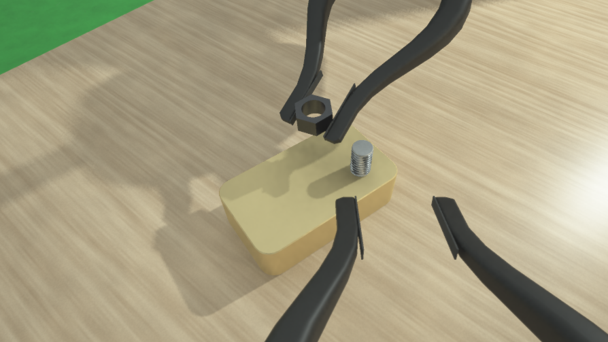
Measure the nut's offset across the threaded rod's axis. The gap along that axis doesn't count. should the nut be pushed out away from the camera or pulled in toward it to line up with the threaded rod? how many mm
pulled in toward the camera, 11.5 mm
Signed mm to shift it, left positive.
-22.3 mm
